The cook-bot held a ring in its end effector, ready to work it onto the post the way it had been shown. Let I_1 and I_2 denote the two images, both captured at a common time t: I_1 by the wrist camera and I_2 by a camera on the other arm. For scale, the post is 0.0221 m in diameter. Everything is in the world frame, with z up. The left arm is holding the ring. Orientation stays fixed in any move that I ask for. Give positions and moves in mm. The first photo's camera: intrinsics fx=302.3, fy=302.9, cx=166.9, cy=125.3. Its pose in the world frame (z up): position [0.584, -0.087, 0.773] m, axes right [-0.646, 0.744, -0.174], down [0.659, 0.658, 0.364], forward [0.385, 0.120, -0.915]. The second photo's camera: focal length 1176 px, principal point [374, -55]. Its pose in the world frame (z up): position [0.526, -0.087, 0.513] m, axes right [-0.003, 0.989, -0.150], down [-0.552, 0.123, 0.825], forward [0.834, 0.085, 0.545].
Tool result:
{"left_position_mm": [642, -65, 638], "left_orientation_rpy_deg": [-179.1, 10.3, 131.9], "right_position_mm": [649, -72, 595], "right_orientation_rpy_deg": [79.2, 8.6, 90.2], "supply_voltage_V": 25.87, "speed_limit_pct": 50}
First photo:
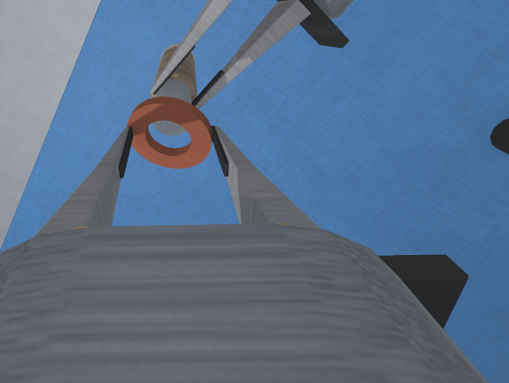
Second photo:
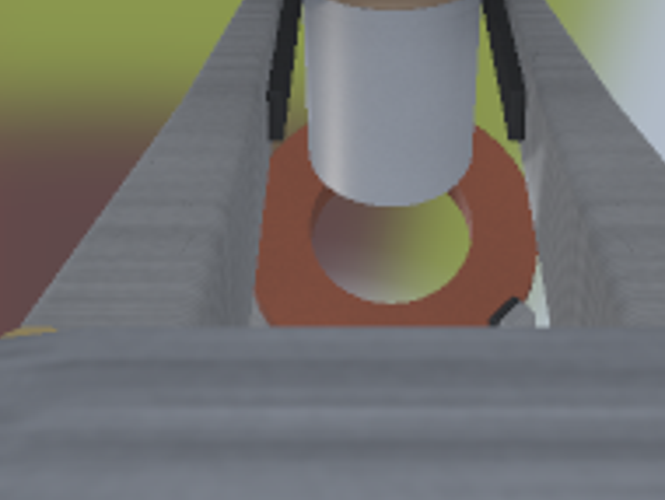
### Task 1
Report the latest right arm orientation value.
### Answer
[79.2, 8.6, 90.2]
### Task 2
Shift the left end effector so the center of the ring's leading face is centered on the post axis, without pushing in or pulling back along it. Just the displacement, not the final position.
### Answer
[0, 0, 0]
